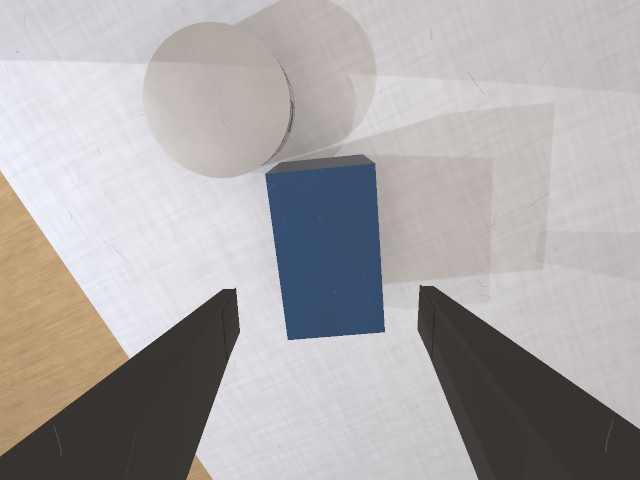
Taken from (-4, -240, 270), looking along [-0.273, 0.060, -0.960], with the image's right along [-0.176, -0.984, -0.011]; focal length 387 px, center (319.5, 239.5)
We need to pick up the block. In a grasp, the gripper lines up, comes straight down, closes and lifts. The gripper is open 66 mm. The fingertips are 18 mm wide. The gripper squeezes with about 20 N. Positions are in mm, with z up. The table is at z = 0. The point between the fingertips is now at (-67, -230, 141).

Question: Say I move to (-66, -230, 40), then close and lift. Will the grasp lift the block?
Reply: Yes

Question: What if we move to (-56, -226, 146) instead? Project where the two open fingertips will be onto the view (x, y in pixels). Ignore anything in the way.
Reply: (218, 288) and (408, 285)

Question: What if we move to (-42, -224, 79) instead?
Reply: (241, 210) and (372, 207)

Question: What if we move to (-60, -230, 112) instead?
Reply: (248, 264) and (400, 261)

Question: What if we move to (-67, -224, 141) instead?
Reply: (222, 312) and (401, 310)

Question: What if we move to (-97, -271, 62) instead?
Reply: (348, 282) and (463, 280)

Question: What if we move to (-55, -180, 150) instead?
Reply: (82, 314) and (273, 311)
